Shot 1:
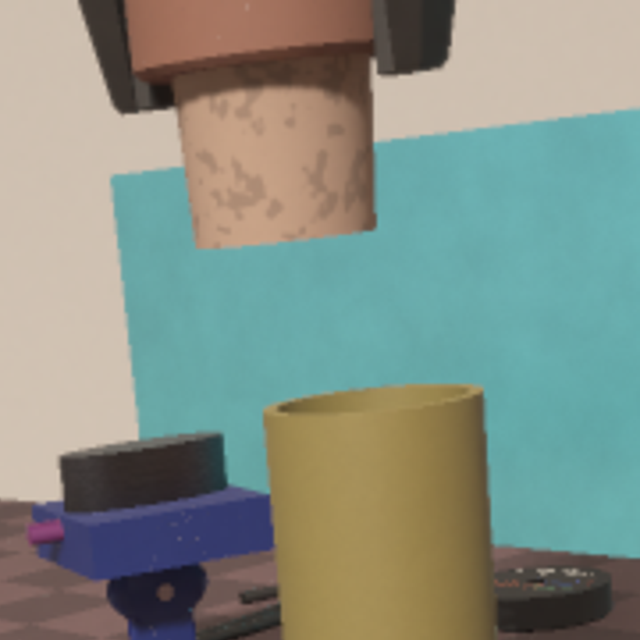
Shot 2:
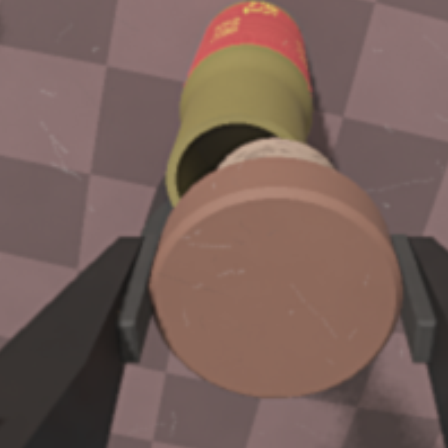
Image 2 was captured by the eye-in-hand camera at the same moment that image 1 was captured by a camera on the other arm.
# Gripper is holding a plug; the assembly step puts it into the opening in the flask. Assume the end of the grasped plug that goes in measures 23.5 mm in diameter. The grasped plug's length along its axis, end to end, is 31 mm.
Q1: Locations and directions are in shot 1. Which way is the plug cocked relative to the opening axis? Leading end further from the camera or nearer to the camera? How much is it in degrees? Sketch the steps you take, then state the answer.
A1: If it were straight, the plug would be seen about 88° from end-on
It's seen about 88° from end-on
Its back end leans 88 - 88 = 0°
=> 0 degrees
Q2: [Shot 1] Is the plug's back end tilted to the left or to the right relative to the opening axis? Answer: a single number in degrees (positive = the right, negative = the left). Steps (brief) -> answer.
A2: Leading end at (285, 239)
20 mm back along its center line: (270, 63)
If it were straight, that would be at (270, 63)
The difference has a component of 0.0 px to the right
At about 8.44 px/mm, that's 0.0 / 8.44 = 0.0 mm
Its back end leans asin(0.0 / 20) = 0° that way
=> 0
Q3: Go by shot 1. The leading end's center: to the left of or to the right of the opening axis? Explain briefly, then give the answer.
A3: Leading end at (285, 239), opening at (372, 399)
Gap along the axis ≈ 20.3 mm
Pushed straight in, it lands at (299, 407)
Its miss has a component of 72.7 px to the left
Scale that way ≈ 8.01 px/mm
Offset = 72.7 / 8.01 = 9.1 mm
=> left
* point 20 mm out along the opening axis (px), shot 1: (360, 233)
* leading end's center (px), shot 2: (276, 201)
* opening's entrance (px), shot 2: (238, 181)
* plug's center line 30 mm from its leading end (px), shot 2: (276, 301)
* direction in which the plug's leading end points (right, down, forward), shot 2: [0.00, -0.43, 0.90]
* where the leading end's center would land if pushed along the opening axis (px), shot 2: (276, 155)
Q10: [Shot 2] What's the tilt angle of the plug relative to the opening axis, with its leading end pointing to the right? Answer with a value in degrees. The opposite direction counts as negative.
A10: 0
